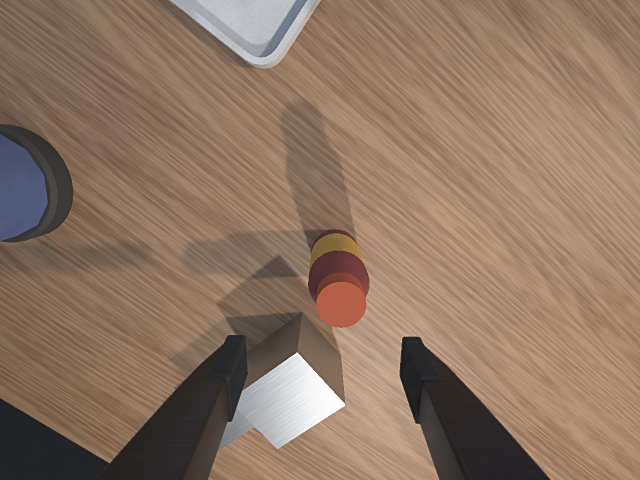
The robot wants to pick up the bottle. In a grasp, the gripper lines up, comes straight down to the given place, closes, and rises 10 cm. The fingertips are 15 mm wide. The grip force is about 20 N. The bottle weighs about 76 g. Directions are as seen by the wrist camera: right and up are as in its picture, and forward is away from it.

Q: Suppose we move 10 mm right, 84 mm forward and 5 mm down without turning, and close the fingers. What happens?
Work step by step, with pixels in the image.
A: Open fingertips: [291, 318] and [385, 319]
Their height above the table: 78 mm
Way in: clear.
The fingers overlap it by 23 mm from their tips.
They meet a corner or a slope.
That's too steep for friction to hold.
Answer: It slips out as the fingers close.

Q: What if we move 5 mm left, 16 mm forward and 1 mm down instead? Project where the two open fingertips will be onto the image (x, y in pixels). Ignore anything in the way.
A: [244, 344] and [380, 345]

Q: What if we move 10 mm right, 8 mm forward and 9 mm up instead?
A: [275, 326] and [419, 327]

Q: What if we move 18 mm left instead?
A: [200, 355] and [354, 356]

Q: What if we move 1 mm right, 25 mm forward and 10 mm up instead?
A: [260, 314] and [389, 315]

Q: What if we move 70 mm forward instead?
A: [272, 315] and [372, 316]

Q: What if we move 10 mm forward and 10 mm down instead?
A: [252, 372] and [395, 373]
